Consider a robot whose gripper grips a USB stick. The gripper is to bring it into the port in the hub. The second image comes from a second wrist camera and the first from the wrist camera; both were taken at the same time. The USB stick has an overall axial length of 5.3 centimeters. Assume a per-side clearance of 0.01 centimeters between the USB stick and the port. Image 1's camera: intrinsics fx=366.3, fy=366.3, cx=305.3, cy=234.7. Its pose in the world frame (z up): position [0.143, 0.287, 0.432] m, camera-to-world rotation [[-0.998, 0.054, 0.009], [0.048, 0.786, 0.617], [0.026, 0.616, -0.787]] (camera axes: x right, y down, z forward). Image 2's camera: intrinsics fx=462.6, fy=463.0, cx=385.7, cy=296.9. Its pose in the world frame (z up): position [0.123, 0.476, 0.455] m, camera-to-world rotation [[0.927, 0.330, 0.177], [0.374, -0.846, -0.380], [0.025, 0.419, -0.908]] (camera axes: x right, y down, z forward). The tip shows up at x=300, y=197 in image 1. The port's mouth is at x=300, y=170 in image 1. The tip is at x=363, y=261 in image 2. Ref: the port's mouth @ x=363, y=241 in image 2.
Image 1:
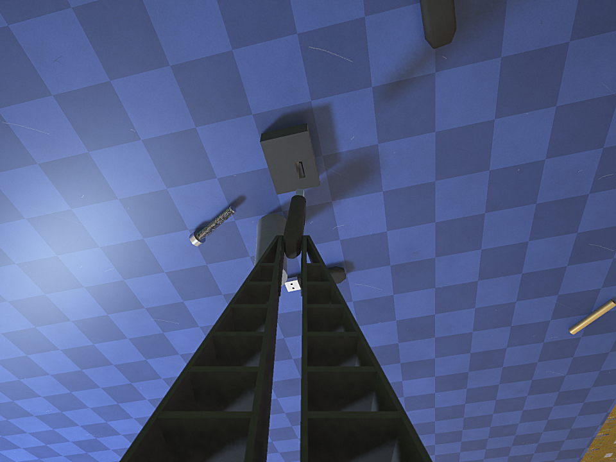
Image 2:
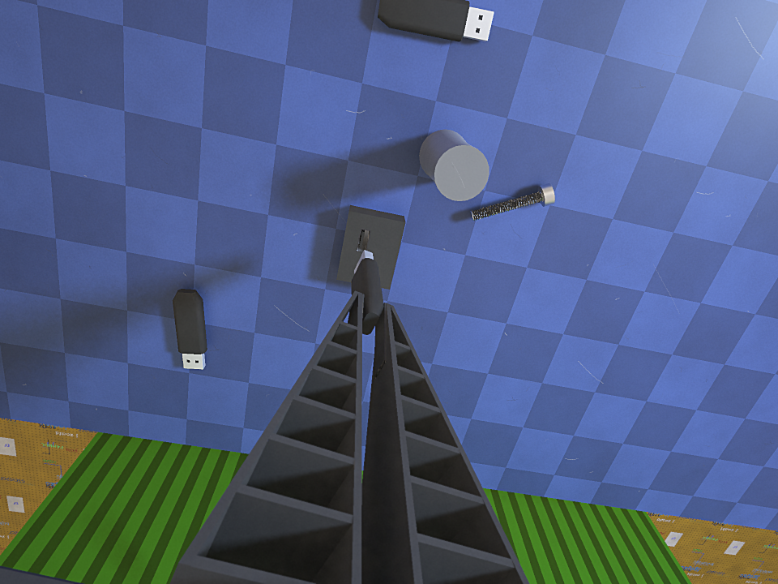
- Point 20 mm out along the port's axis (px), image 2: x=362, y=253
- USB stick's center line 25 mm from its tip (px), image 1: x=296, y=219
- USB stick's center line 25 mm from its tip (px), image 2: x=365, y=287
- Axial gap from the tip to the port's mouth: 33.1 mm
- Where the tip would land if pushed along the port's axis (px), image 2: x=364, y=240

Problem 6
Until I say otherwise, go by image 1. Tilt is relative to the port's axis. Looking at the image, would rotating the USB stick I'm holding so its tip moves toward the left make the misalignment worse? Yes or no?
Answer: No

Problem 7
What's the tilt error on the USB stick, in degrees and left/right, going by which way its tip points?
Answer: 6° right

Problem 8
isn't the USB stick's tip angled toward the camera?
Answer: no

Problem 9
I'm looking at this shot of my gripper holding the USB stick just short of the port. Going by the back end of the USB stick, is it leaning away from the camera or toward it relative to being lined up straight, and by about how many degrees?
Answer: Toward the camera, 4°

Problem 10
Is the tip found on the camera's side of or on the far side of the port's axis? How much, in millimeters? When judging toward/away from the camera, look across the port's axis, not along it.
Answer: 0.6 mm to the far side
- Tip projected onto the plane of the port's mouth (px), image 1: x=299, y=171
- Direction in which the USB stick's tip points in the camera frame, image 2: [-0.08, -0.51, 0.86]
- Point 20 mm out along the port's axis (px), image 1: x=300, y=185

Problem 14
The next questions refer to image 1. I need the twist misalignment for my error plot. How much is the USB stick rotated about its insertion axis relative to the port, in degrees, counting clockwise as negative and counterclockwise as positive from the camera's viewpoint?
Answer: -13°

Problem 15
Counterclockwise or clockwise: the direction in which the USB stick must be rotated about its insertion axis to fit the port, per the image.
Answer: counterclockwise

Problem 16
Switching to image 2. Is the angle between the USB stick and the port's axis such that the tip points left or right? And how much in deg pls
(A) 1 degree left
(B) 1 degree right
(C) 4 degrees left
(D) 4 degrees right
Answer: C

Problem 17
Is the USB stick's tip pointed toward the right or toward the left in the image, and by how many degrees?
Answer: Toward the left, 4°
